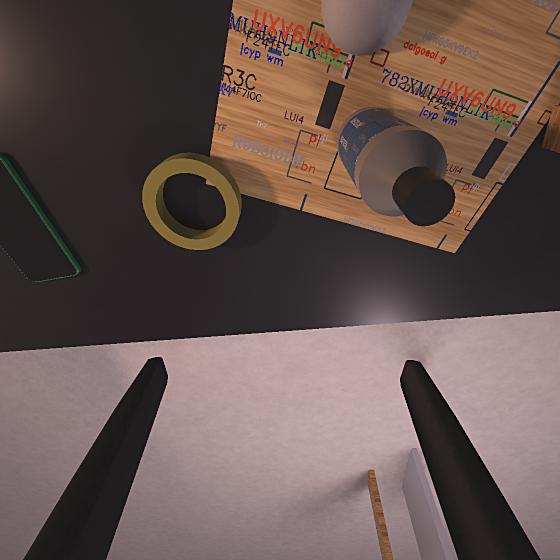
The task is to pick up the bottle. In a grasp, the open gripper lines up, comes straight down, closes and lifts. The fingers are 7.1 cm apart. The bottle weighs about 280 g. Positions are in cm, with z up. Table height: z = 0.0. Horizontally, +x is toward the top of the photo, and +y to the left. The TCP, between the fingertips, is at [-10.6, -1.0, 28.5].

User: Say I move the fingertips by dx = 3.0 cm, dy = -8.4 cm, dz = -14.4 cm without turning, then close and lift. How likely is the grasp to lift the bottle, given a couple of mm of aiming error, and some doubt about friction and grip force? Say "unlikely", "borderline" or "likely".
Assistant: unlikely

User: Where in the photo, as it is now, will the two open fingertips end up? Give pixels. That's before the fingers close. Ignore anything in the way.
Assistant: [362, 150] and [478, 150]

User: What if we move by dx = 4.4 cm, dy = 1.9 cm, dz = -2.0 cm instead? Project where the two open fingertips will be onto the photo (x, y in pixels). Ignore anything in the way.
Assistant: [85, 202] and [346, 203]

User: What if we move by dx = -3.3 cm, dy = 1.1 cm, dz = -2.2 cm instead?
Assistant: [173, 377] and [342, 379]
